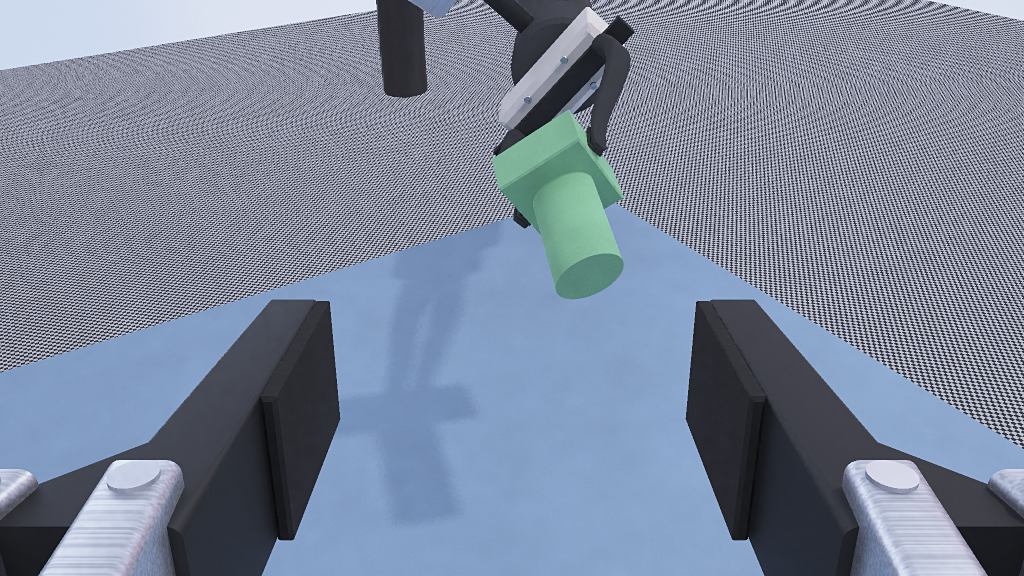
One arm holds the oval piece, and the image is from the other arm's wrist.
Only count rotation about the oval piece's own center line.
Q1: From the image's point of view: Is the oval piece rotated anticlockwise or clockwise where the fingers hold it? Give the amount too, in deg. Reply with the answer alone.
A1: Clockwise, 16 degrees

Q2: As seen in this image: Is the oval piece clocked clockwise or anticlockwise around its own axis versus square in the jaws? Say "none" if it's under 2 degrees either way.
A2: Clockwise

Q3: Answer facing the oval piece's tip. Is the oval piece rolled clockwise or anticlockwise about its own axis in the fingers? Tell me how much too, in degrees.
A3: Clockwise, 16 degrees

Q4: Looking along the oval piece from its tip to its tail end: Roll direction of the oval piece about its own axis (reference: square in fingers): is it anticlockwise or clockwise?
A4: Clockwise
